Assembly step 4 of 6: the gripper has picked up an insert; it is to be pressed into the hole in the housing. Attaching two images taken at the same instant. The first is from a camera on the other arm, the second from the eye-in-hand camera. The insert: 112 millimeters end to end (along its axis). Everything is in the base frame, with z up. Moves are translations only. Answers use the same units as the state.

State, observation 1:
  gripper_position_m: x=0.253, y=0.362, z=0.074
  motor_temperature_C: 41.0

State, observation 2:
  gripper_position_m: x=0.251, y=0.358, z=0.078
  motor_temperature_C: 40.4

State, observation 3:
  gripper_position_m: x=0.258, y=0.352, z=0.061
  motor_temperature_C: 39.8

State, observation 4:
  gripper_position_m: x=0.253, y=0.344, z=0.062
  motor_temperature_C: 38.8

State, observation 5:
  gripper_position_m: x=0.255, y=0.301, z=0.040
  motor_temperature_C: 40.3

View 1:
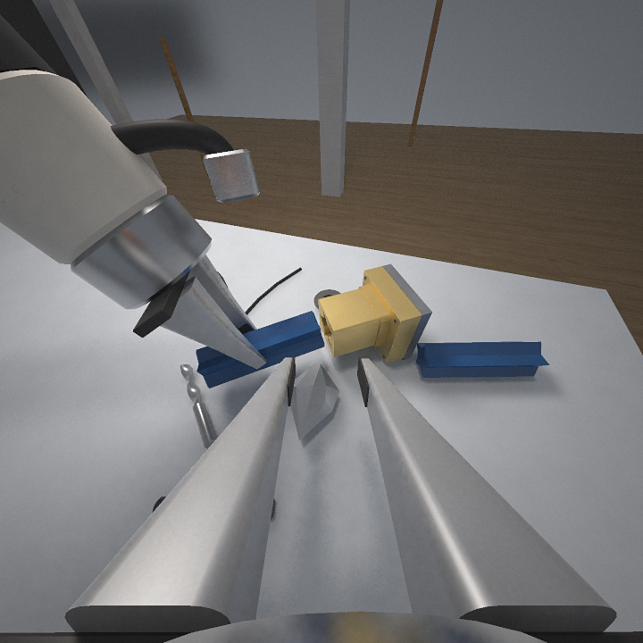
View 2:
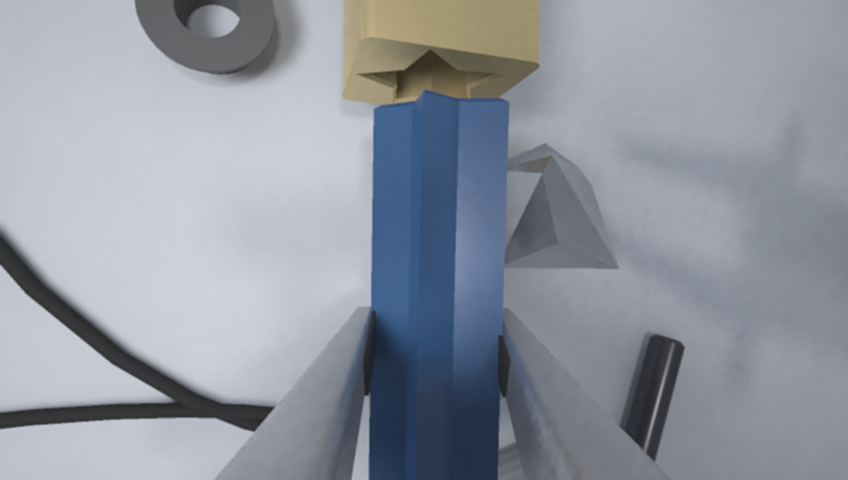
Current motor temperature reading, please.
40.3 C
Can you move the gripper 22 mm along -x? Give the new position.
x=0.233, y=0.301, z=0.040
